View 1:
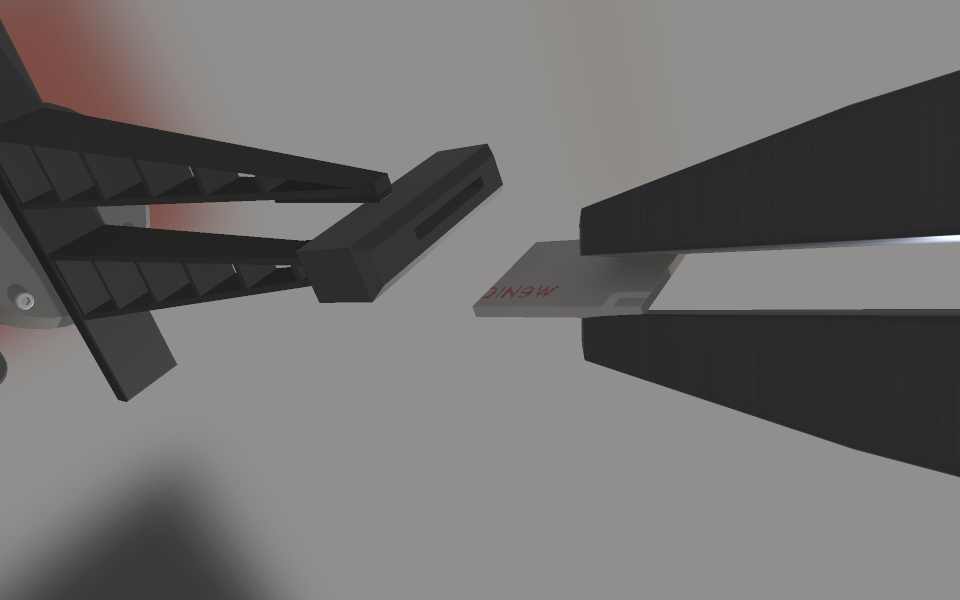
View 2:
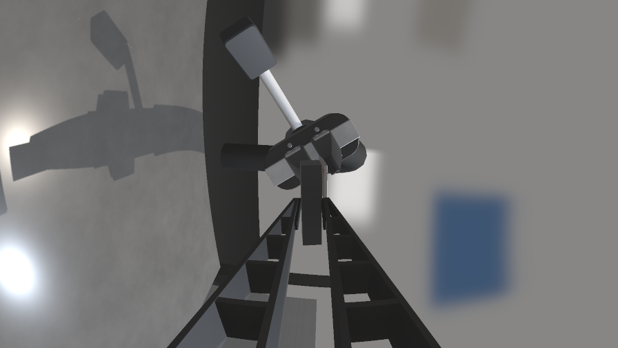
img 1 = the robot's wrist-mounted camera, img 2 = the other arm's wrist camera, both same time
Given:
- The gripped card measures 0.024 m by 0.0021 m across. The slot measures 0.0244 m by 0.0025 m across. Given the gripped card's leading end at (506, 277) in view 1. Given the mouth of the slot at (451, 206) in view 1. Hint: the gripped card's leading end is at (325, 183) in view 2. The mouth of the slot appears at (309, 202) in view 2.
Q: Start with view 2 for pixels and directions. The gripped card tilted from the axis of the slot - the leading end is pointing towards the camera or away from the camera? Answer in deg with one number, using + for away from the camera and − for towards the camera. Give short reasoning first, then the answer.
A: Leading end at (325, 183)
20 mm back along its center line: (322, 175)
If it were straight, that would be at (322, 175)
The difference has a component of 0.2 px towards the camera
At about 1.3 px/mm, that's 0.2 / 1.3 = 0.2 mm
Its rear end leans asin(0.2 / 20) = 1° that way, so its leading end points away from the camera
Answer: 1
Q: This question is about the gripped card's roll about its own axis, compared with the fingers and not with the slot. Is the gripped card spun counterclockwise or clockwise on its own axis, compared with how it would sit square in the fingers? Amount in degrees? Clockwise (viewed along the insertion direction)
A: 30 degrees counterclockwise
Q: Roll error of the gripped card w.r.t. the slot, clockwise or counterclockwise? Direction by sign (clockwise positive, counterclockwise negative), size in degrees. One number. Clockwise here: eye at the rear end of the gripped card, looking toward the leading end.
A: 0
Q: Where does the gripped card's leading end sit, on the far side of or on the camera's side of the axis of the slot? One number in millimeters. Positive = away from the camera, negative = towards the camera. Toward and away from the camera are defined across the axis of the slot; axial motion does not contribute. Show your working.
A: View 2: leading end at (325, 183), slot at (309, 202)
View 1: leading end at (506, 277), slot at (451, 206)
Let g be the gap along the axis, d the offset away from view 2's camera, and s the offset to the right in view 2
s ≈ 13.7 mm
In view 2 it looks 10.2 mm out along the axis: 0.37 g - 0.92 d + 0.12 s = 10.2
In view 1 it looks 8.9 mm out along the axis: 0.78 g + 0.62 d + 0.05 s = 8.9
Solving: g = 13.6 mm, d = -3.8 mm
Answer: -3.8
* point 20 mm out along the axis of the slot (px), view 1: (537, 197)
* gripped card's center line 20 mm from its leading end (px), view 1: (602, 274)
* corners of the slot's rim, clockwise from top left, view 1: (413, 229), (480, 175), (484, 187), (418, 241)
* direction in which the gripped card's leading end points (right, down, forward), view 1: [-0.80, 0.01, 0.60]
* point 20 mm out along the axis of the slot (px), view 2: (307, 192)
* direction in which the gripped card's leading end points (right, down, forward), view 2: [0.06, 0.25, -0.97]
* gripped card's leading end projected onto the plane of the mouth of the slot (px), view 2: (328, 189)
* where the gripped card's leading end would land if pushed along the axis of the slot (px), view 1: (450, 279)
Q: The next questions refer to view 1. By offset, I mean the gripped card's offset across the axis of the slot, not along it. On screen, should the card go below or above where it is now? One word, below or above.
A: above
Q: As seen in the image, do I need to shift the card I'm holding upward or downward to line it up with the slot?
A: upward
